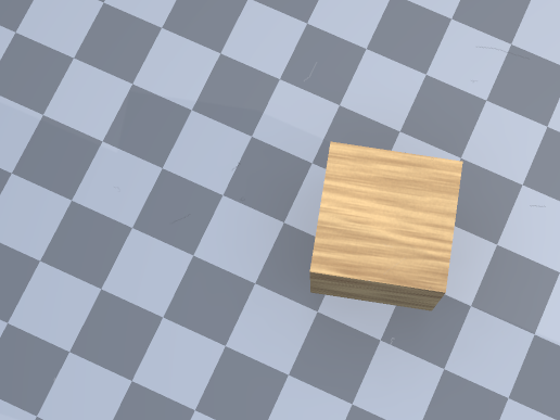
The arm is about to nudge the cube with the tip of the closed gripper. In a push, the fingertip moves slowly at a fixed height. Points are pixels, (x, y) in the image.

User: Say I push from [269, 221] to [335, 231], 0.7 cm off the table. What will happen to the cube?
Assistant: It slides along with almost no turn.
